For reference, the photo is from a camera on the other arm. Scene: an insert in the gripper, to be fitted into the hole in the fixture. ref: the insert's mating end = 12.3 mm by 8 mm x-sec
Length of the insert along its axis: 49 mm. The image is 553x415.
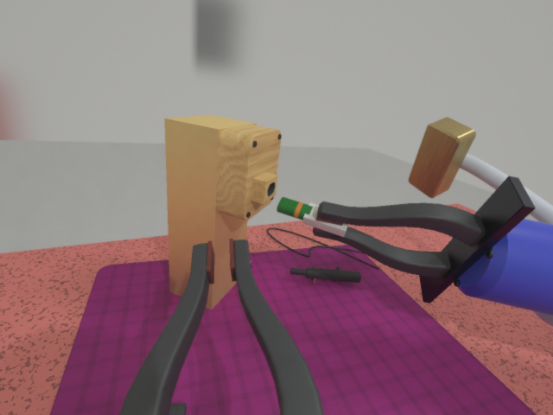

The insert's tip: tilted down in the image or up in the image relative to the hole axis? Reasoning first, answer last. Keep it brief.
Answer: Tip at (279, 204)
30 mm back along its center line: (320, 217)
If it were straight, that would be at (320, 215)
The difference has a component of 2.1 px down in the image
At about 1.48 px/mm, that's 2.1 / 1.48 = 1.4 mm
Its rear end leans asin(1.4 / 30) = 3° that way, so its tip points up in the image
Final answer: up
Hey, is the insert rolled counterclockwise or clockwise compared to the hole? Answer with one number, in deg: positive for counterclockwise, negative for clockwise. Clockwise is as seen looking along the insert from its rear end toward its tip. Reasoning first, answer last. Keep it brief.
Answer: Across its tip, its midline runs from (276, 209) to (283, 198)
Matched to the hole, that would run from (277, 206) to (282, 201)
So it's rolled about 25° counterclockwise
Final answer: 25
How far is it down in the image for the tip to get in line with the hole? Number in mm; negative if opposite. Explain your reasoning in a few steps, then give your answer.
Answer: Tip at (279, 204), hole at (271, 189)
Gap along the axis ≈ 8.3 mm
Pushed straight in, it lands at (269, 201)
Its miss has a component of 12.1 px down in the image
Scale that way ≈ 1.41 px/mm
Offset = 12.1 / 1.41 = 8.6 mm
Final answer: -8.6
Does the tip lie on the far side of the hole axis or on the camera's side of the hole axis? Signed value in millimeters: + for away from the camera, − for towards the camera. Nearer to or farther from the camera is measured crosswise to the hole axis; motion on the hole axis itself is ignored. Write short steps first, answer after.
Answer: Tip at (279, 204), hole at (271, 189)
Gap along the axis ≈ 8.3 mm
Pushed straight in, it lands at (269, 201)
Its miss has a component of 1.1 px away from the camera
Scale that way ≈ 0.49 px/mm
Offset = 1.1 / 0.49 = 2.2 mm
Final answer: 2.2
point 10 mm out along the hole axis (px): (284, 192)
